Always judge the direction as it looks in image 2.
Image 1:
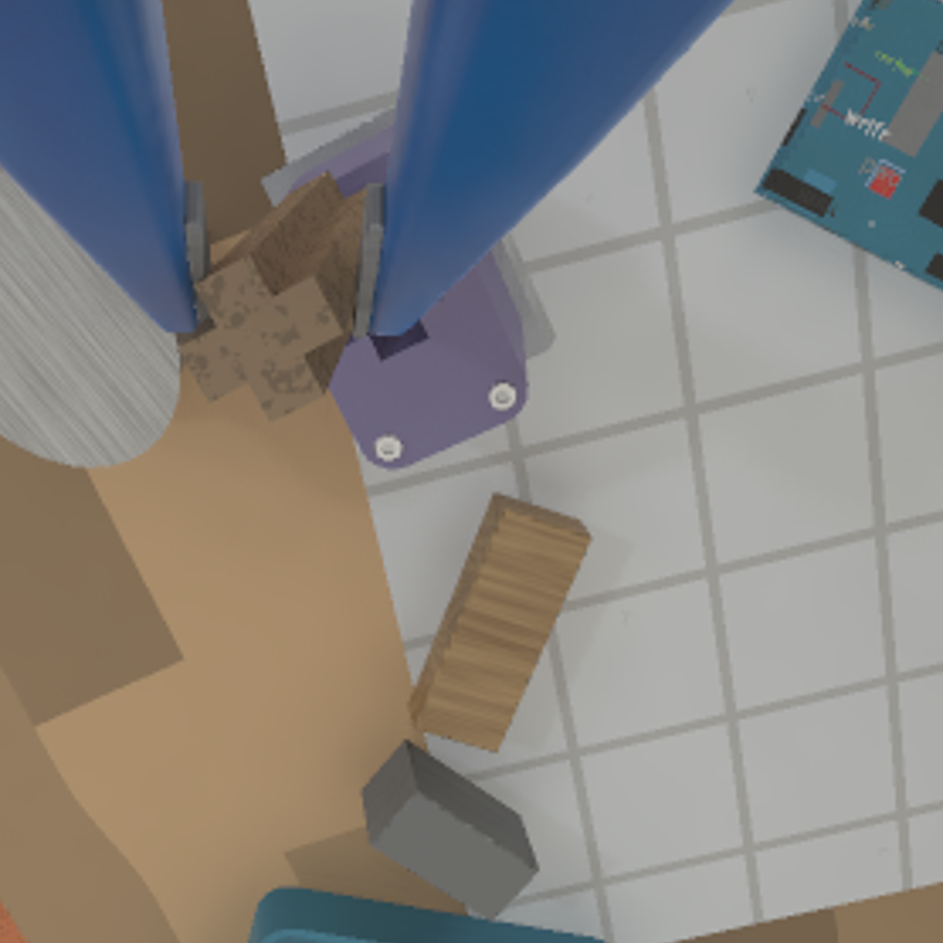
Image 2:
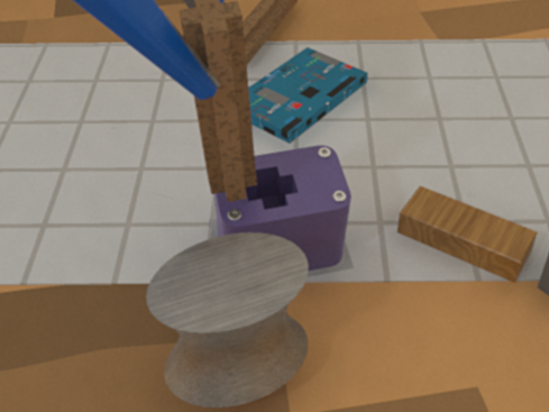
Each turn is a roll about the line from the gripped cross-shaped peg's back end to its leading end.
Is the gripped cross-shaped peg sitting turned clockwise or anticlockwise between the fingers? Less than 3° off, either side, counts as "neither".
anticlockwise

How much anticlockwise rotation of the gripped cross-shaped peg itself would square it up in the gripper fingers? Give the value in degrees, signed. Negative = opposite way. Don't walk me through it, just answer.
-30
